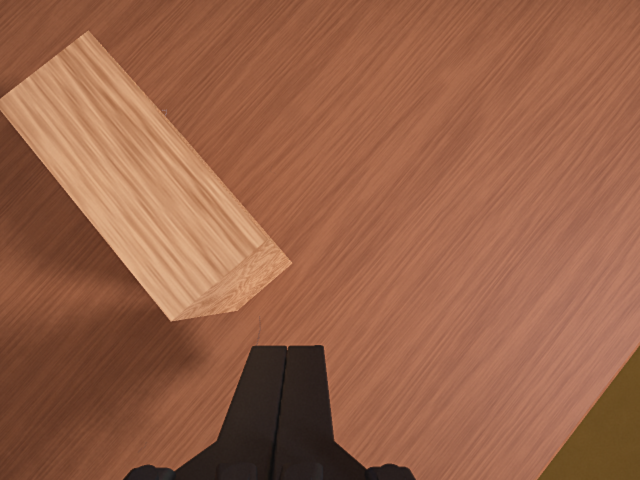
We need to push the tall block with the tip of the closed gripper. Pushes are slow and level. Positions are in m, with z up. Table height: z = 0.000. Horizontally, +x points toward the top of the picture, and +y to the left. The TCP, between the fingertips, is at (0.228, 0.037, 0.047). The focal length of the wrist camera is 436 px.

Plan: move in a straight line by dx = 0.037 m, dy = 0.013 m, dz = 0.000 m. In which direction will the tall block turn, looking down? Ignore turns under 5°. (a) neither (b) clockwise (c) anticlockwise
c

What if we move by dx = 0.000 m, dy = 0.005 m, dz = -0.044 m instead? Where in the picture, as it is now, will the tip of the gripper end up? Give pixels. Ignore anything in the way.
(284, 359)

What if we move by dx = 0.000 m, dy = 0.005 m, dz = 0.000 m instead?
(269, 383)
